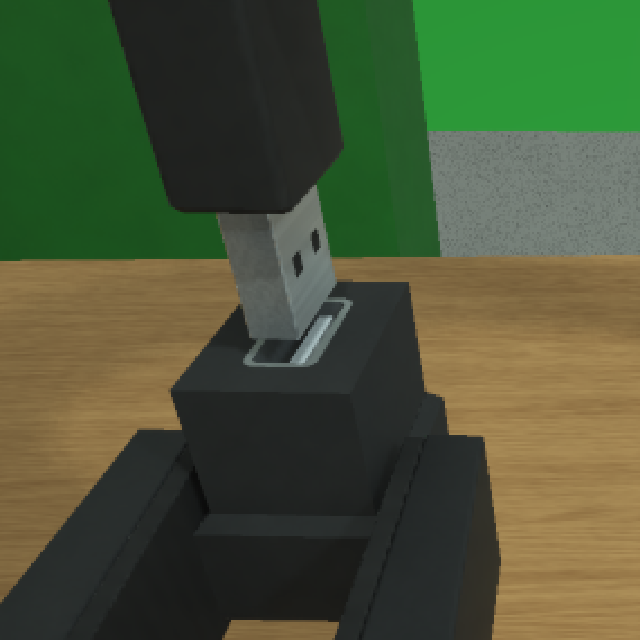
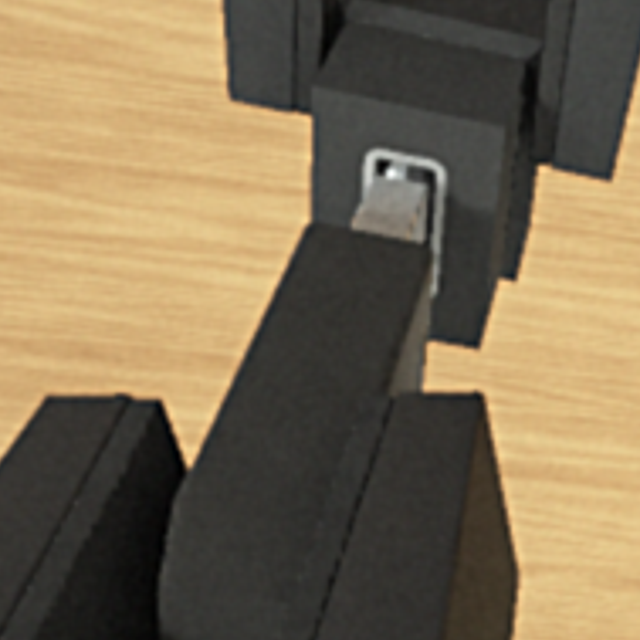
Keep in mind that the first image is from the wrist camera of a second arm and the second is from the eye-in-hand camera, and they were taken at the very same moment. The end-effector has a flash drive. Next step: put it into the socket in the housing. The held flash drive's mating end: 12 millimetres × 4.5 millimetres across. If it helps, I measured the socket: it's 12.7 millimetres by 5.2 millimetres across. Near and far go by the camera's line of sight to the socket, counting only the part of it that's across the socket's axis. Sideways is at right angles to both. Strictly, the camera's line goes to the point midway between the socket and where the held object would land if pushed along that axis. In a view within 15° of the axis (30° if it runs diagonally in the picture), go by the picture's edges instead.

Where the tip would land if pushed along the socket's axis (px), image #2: [401, 227]
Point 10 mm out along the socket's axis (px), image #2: [377, 291]
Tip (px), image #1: [295, 311]
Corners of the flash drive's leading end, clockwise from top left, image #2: [373, 172], [428, 183], [419, 302], [367, 292]
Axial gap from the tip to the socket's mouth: 2.0 mm
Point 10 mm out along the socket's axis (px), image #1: [275, 226]
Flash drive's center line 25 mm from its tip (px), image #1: [224, 9]
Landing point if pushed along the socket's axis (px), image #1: [300, 331]
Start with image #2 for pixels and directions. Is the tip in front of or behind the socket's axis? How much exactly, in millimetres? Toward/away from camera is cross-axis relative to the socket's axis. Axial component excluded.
0.0 mm
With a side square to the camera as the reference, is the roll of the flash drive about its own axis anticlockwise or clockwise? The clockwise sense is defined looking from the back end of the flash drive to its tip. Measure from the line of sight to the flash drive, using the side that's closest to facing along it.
Anticlockwise
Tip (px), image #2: [397, 239]
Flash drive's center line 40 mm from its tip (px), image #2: [276, 560]
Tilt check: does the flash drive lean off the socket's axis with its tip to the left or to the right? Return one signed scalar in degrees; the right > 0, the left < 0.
0
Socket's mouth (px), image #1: [300, 331]
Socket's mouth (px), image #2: [401, 227]
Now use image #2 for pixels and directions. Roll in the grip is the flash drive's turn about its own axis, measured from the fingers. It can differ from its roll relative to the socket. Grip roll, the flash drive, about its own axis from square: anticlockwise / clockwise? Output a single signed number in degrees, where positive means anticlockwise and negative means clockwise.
-14
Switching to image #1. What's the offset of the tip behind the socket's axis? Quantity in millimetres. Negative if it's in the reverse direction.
0.0
